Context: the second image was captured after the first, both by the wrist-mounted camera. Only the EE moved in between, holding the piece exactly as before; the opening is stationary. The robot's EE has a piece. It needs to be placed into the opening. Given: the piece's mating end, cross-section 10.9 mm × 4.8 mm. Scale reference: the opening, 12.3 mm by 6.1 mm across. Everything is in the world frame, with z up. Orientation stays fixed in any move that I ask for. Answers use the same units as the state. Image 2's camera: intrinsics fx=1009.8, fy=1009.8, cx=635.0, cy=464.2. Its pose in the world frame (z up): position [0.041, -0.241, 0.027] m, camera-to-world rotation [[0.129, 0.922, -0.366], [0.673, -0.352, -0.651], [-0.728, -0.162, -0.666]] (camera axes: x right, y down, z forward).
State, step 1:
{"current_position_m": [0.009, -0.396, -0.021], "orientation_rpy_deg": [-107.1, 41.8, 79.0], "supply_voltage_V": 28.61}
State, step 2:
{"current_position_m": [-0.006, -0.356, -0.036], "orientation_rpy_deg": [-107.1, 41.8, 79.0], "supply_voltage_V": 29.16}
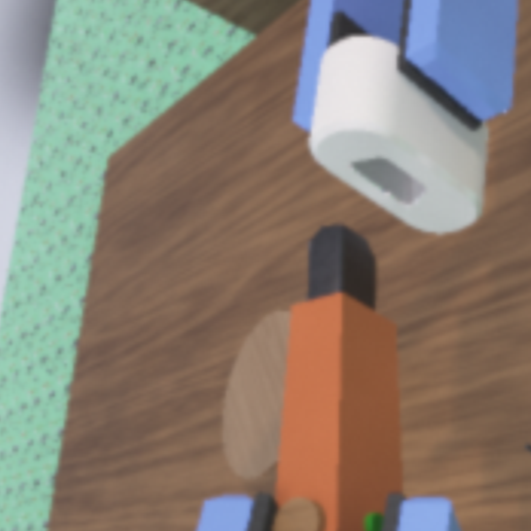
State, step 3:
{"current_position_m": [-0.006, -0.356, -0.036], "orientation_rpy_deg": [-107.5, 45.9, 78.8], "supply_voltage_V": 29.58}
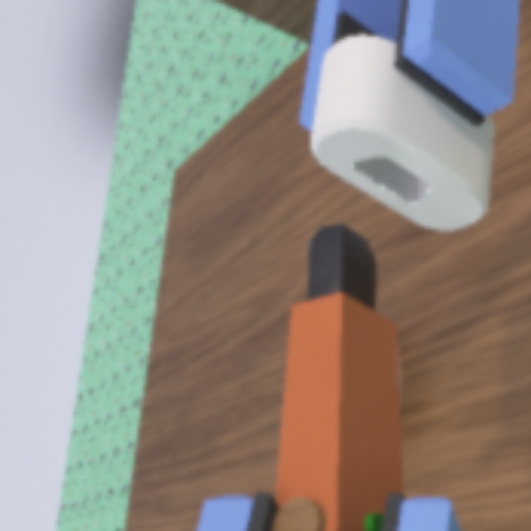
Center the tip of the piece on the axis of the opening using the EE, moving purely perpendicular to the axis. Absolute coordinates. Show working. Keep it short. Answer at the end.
Now at [-0.006, -0.356, -0.036]
Move by [0.000, -0.001, -0.007]
x: -0.006 + 0.000 = -0.006
y: -0.356 - 0.001 = -0.357
z: -0.036 - 0.007 = -0.043
Answer: [-0.006, -0.357, -0.043]
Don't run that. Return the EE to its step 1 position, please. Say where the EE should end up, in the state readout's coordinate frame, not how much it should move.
[0.009, -0.396, -0.021]
